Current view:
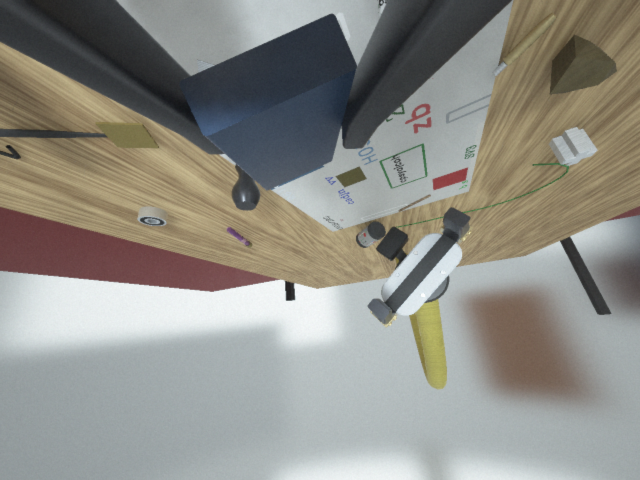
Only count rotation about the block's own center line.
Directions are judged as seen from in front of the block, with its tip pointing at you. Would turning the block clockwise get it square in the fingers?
no

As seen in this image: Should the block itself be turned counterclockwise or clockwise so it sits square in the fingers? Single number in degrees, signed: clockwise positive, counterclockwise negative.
22

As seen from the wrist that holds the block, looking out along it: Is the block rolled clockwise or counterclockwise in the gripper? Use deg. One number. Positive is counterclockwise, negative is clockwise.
22

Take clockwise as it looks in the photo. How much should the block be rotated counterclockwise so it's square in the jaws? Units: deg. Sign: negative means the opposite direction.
-22
